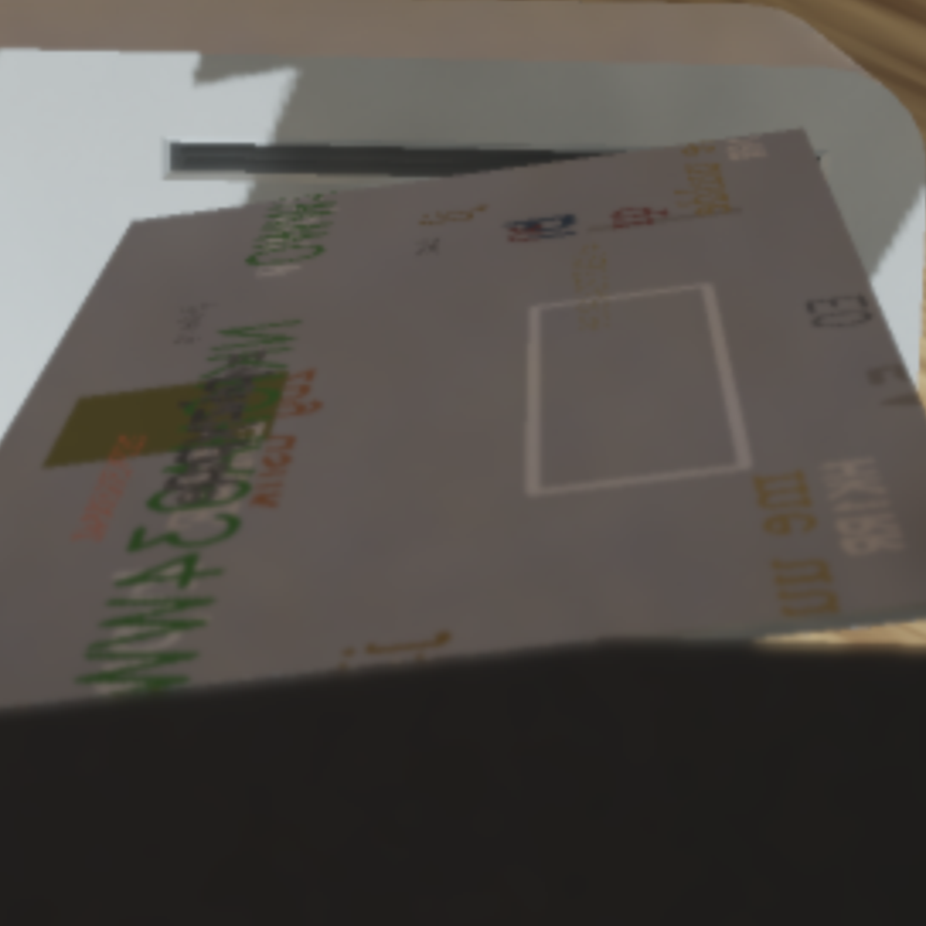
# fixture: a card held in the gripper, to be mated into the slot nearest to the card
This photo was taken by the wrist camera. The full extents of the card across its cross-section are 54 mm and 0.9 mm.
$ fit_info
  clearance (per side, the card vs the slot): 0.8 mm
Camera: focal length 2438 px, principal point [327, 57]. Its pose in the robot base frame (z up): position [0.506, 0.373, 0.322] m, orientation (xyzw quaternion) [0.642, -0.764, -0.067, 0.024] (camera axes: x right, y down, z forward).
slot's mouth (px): [492, 165]
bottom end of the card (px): [463, 179]
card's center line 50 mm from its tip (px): [435, 397]
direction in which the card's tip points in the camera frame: [0.09, -0.21, 0.97]

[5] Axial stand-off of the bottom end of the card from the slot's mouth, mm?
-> Unclear from nearly end-on: roughly 3 to 25 mm. A look from the side would help.
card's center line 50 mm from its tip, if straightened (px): [468, 333]
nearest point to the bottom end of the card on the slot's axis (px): [496, 198]
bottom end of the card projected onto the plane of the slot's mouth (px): [461, 147]

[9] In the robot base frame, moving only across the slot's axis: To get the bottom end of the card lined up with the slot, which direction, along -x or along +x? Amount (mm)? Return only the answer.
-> -x, 2 mm

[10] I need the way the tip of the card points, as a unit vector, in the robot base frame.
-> [0.07, -0.05, -1.00]

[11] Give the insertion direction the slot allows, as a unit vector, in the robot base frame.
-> [0.00, 0.00, -1.00]

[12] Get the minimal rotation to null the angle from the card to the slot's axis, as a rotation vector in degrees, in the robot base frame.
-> [3, 4, 0]

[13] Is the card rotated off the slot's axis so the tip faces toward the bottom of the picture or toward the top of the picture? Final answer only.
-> up

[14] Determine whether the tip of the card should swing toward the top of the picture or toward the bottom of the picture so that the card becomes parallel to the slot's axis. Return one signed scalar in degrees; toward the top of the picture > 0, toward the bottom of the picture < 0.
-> -5

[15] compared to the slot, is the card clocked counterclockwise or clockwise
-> counterclockwise

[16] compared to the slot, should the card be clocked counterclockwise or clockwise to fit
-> clockwise

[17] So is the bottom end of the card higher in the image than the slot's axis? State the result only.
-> yes

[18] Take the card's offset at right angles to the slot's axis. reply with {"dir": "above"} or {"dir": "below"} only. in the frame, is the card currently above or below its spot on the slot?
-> {"dir": "above"}

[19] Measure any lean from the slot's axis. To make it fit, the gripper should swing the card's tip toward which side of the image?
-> Left
